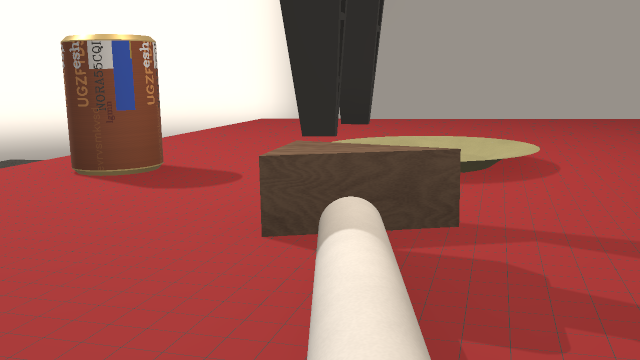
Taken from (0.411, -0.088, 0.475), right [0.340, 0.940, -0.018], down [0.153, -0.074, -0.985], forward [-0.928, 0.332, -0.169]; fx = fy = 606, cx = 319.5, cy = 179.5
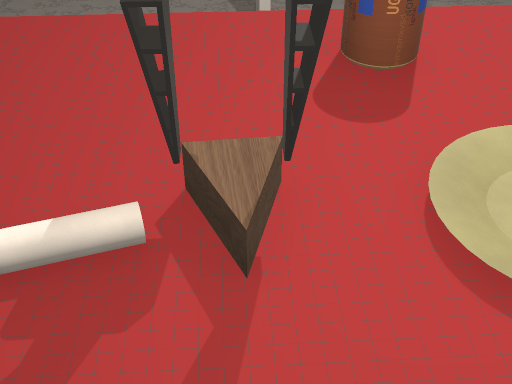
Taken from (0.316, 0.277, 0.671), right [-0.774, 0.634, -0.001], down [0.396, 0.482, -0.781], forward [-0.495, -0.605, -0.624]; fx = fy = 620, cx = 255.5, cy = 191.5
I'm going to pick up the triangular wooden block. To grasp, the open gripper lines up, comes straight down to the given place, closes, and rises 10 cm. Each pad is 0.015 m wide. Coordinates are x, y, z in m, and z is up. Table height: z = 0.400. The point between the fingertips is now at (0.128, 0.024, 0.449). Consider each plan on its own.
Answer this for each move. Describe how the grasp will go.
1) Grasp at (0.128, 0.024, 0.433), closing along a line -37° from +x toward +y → It's held firmly, and lifts cleanly.
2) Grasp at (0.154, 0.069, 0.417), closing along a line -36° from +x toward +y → It's held firmly, and lifts cleanly.
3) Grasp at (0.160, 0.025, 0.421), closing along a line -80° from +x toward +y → A finger hits the triangular wooden block on the way in.
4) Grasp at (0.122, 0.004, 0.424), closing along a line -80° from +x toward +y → A finger hits the triangular wooden block on the way in.
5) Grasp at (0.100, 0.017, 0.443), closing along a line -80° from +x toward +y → The fingers miss it, and close on air.
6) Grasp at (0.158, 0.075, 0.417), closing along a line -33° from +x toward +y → It's held firmly, and lifts cleanly.
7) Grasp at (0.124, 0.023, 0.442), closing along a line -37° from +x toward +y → The fingers miss it, and close on air.
